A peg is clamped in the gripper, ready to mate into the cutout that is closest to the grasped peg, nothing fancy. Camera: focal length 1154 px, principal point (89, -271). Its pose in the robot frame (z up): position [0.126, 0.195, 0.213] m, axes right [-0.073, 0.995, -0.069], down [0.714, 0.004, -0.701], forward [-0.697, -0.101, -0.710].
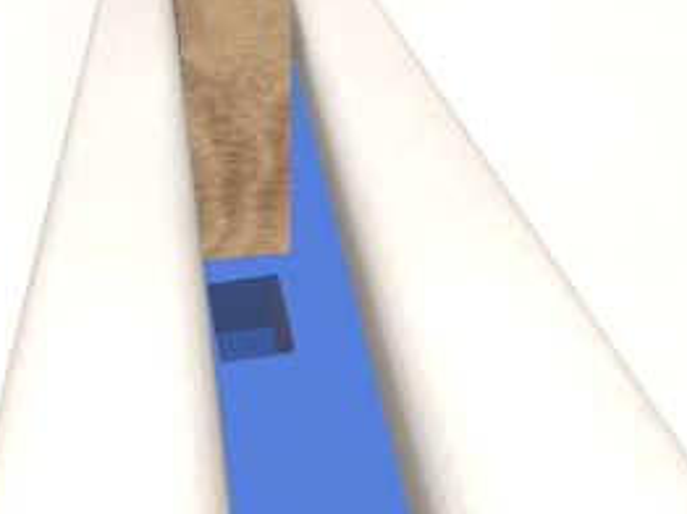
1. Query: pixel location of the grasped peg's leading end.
(238, 213)

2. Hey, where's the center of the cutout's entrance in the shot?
(250, 317)

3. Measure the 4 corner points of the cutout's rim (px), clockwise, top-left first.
(206, 284), (277, 273), (295, 351), (220, 363)

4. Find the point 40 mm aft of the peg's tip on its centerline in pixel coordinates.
(228, 3)

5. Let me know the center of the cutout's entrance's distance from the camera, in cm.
19.4 cm

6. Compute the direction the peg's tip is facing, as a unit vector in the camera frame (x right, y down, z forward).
[0.10, 0.79, 0.61]

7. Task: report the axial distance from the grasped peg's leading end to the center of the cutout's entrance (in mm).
40.5 mm

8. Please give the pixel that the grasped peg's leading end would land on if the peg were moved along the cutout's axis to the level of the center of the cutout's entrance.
(231, 324)

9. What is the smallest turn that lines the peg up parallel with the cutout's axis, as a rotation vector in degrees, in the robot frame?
[-3, 8, 0]

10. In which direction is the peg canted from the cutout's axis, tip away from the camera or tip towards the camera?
towards

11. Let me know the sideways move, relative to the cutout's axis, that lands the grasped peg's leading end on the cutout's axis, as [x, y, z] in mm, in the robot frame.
[-1.1, 2.7, 0.0]

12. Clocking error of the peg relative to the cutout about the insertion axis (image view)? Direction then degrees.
CW 4.2 deg

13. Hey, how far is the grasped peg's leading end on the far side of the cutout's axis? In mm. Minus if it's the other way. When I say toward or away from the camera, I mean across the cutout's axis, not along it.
-1.3

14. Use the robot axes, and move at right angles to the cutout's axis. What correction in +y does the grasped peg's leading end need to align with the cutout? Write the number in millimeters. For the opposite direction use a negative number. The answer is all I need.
2.7

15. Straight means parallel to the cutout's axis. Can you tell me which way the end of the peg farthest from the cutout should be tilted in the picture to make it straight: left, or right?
Right

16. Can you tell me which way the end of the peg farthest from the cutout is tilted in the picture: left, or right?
Left

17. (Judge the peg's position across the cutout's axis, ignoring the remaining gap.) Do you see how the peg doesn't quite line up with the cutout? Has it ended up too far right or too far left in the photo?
It's ended up too far left.

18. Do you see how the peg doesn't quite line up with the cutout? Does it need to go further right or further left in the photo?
It needs to go further right.

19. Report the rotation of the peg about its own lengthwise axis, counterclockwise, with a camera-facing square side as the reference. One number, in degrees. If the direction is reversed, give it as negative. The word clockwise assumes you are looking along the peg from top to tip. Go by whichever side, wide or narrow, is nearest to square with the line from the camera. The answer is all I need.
5.4
